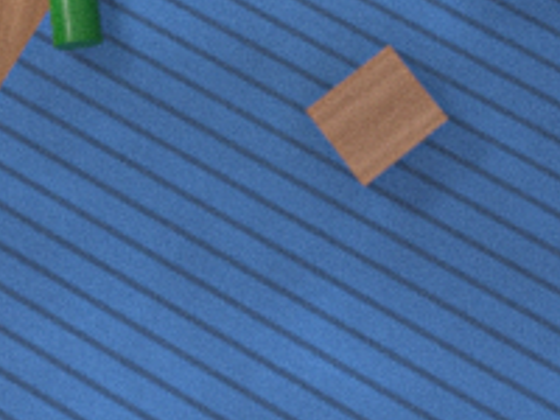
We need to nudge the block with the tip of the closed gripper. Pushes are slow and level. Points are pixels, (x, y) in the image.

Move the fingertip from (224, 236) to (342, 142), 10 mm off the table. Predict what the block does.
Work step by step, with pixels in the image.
In the image, it goes mostly right.
The center of mass is at (376, 116).
The push's line passes through the center of mass.
Pushing right, through the center of mass, slides it with almost no turn.
Answer: It slides along with almost no turn.
